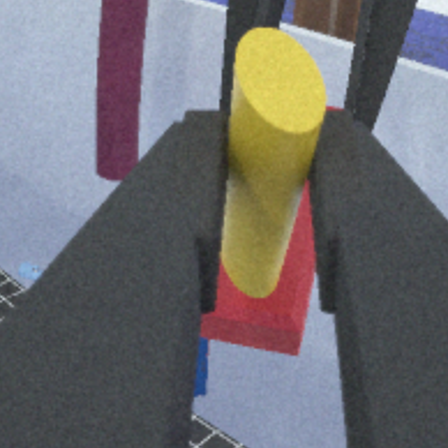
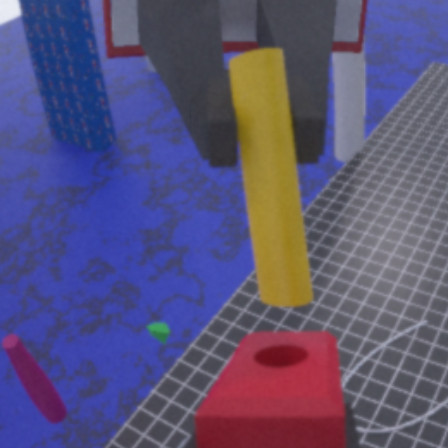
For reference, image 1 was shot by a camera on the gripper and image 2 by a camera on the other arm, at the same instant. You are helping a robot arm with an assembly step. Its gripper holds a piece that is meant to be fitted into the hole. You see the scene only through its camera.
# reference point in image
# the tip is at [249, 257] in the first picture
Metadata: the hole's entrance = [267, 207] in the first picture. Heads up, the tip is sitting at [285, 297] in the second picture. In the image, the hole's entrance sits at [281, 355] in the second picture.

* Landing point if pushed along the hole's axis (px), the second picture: [287, 339]
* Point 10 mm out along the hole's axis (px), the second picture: [279, 306]

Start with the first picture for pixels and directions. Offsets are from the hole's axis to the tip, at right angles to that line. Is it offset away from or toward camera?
Toward

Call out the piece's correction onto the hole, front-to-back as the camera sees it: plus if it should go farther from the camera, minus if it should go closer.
+13 mm

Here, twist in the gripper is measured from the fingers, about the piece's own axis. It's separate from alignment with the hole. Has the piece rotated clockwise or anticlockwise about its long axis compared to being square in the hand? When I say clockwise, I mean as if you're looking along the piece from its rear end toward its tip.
Anticlockwise
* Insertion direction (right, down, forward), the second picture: [0.02, 1.00, 0.02]
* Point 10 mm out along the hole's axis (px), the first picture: [266, 188]

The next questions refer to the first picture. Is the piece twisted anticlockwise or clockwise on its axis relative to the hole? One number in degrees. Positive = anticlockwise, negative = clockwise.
31
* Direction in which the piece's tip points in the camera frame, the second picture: [0.12, 0.98, 0.14]
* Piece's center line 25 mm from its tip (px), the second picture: [270, 186]
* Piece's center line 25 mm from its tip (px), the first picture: [260, 191]
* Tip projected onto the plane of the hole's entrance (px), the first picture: [251, 272]
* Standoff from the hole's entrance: 9 mm

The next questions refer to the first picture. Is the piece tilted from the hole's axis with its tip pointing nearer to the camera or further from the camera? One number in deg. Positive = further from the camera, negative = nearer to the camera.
-5

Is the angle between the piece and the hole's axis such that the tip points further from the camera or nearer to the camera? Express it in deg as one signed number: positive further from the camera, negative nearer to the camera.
-5

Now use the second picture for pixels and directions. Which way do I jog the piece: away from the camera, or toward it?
toward

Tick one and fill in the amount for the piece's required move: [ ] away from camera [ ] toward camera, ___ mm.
Toward camera, 14 mm

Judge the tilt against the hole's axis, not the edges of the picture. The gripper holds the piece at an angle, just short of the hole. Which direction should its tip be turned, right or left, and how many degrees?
Left, 6 degrees

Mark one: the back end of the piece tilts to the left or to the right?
left
